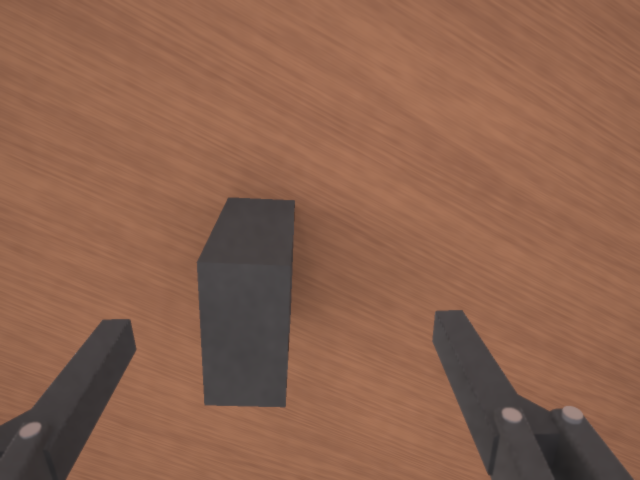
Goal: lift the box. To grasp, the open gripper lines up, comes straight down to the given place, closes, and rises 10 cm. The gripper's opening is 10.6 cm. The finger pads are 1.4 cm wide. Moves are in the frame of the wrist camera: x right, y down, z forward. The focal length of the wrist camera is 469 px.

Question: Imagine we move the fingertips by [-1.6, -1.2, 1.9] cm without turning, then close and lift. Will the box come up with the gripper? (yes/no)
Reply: yes

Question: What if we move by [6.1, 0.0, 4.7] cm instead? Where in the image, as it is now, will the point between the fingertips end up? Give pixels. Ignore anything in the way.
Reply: [426, 311]

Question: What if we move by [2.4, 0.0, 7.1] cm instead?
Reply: [342, 303]
